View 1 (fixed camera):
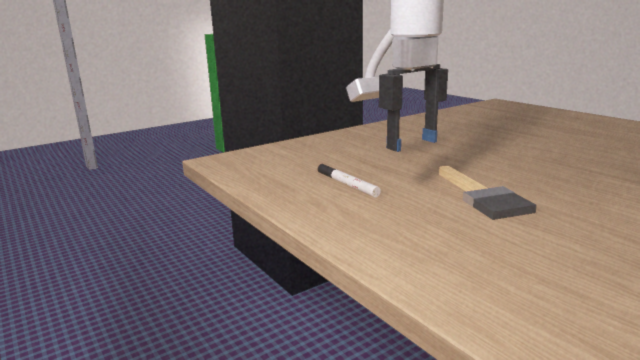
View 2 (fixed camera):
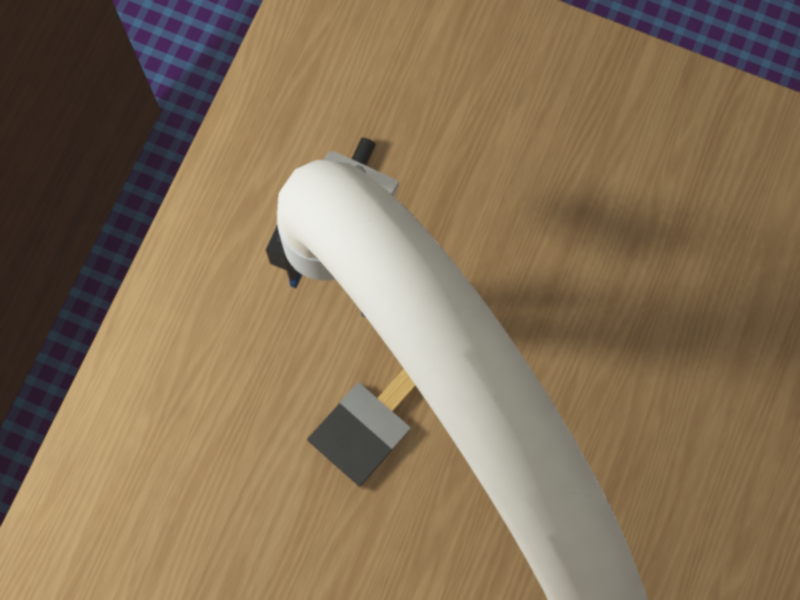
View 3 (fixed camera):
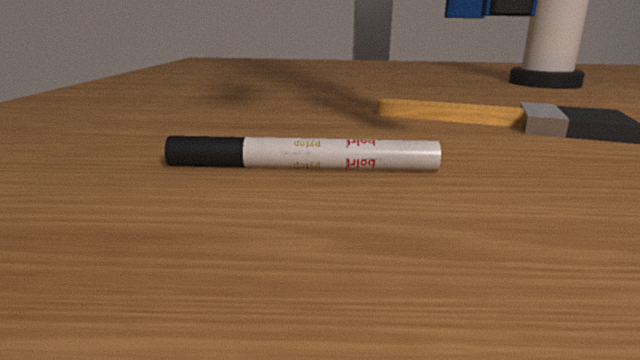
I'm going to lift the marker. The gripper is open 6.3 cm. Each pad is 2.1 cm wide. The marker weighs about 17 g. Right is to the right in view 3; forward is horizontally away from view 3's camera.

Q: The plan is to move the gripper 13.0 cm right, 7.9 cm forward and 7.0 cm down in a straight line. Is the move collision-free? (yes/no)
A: no
